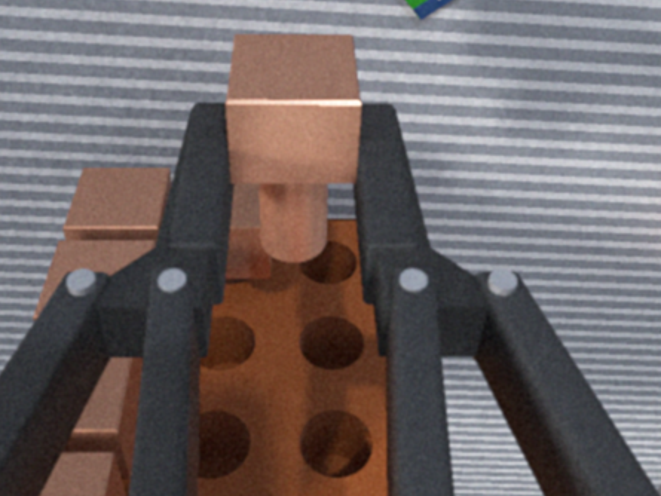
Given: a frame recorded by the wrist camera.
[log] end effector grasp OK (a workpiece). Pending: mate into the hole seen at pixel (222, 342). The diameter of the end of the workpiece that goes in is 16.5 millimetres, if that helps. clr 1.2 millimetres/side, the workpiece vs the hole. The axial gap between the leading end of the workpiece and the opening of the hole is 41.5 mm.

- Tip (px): (293, 238)
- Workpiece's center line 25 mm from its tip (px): (293, 162)
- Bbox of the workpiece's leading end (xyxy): [261, 215, 326, 262]
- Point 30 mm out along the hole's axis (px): (216, 271)
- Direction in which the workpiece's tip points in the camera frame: [-0.01, 0.77, 0.64]
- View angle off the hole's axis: 37°
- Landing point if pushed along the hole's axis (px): (293, 339)

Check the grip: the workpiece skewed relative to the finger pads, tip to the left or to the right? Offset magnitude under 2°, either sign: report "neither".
neither
